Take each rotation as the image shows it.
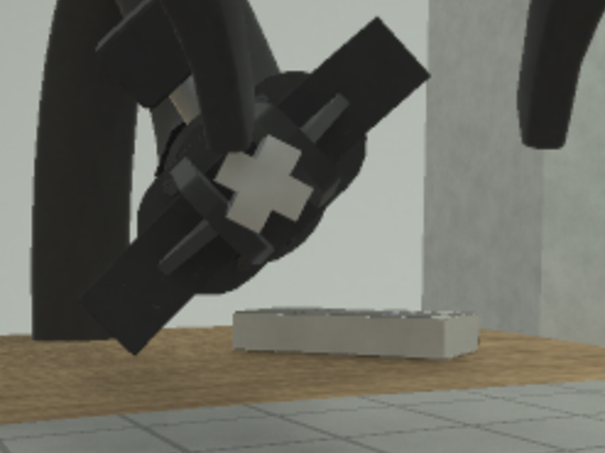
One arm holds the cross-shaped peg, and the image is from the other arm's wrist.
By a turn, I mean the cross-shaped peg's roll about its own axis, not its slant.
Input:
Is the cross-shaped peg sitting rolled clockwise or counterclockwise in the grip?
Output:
Counterclockwise

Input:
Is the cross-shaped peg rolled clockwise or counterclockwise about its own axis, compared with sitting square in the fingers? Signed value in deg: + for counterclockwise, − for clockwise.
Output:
+19.6
